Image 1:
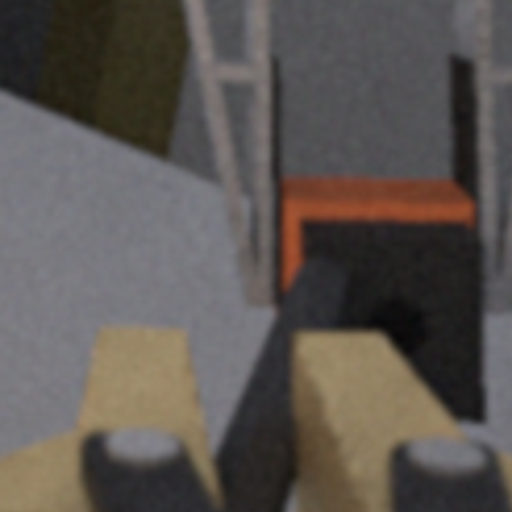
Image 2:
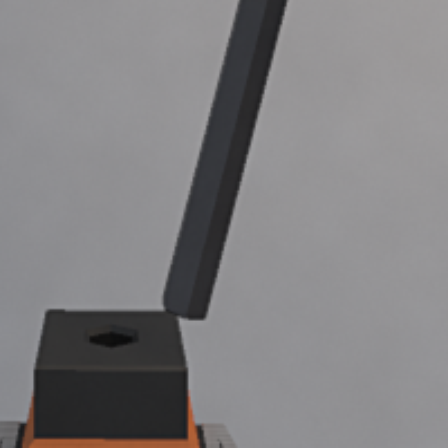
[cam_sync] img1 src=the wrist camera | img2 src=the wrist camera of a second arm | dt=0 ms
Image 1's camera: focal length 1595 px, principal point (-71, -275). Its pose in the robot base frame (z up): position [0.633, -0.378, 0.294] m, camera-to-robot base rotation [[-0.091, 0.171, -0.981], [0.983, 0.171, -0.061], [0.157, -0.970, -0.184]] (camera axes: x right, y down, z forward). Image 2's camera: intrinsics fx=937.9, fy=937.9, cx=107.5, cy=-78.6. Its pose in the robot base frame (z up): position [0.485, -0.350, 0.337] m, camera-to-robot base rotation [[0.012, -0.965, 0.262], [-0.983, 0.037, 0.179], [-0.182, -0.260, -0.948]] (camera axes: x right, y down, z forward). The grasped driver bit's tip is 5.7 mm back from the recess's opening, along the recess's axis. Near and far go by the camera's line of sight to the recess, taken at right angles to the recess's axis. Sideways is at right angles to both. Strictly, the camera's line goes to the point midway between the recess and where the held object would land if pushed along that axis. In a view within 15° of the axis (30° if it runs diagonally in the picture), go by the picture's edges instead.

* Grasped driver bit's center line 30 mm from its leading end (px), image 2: (242, 80)

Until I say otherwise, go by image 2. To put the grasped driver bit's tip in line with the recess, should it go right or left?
Left

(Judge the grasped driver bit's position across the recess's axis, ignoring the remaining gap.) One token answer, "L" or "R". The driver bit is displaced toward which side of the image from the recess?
R
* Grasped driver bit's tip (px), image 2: (182, 311)
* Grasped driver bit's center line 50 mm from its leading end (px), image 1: (259, 458)
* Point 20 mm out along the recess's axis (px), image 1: (440, 400)
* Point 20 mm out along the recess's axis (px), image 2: (112, 183)
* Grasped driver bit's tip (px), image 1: (323, 282)
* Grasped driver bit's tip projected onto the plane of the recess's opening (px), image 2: (182, 357)

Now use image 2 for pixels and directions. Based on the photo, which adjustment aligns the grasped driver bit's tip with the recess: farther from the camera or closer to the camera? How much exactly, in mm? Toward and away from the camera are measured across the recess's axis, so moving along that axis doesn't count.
Farther, 7 mm

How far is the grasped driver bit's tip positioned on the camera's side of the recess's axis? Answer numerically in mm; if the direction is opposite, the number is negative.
7
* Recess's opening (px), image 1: (398, 331)
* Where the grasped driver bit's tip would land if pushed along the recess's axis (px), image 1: (315, 266)
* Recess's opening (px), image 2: (111, 335)

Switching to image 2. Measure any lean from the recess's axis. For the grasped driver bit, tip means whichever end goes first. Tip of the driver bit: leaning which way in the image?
Left

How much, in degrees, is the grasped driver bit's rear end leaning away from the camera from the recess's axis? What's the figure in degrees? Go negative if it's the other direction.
0

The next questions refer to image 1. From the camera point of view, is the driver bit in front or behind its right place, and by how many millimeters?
In front, 10 mm

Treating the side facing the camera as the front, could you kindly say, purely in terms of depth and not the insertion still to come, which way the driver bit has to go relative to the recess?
Toward the back
